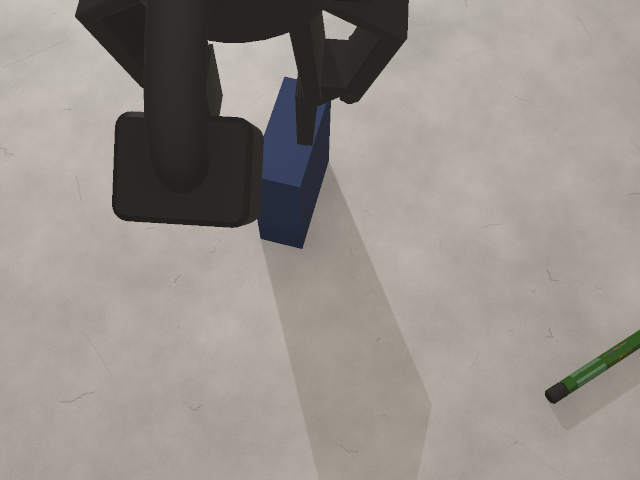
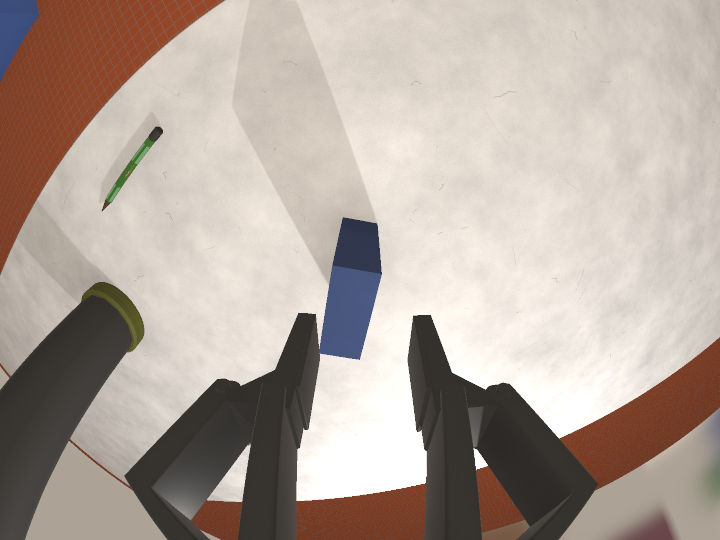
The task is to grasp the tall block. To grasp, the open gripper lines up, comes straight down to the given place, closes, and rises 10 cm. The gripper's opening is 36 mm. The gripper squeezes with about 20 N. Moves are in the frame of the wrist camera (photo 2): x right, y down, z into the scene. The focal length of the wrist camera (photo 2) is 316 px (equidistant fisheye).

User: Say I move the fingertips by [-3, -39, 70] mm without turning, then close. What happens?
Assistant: It's held firmly, and lifts cleanly.

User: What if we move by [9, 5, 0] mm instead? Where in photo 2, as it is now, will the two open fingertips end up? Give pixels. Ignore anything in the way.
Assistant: [341, 349] and [432, 349]

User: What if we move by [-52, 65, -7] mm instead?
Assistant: [211, 468] and [285, 480]

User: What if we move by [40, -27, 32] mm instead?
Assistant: [407, 267] and [476, 269]

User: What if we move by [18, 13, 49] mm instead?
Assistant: [362, 342] and [427, 342]
